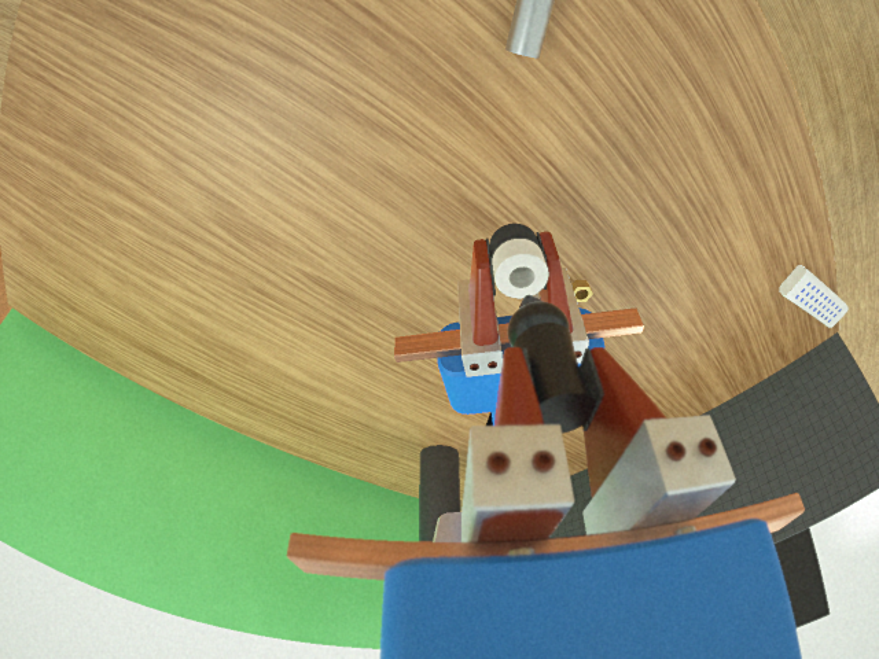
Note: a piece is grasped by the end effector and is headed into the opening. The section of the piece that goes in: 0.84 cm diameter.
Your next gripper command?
Tilt the piece's back end 3° left, pivoting on its leading end. Move the piece 1.9 mm closer to the camera. Then guide it straight in.
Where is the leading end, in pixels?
(528,298)
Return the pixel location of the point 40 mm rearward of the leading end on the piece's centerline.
(555,388)
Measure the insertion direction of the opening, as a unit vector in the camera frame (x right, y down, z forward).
[0.00, -0.69, 0.72]
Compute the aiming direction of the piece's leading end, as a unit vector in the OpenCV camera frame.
[-0.05, -0.69, 0.72]
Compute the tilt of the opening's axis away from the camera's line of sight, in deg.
36°
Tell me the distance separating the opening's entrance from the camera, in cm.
14.9 cm
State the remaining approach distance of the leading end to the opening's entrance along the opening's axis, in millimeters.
10.3 mm
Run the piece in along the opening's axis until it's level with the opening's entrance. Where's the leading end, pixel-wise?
(523,281)
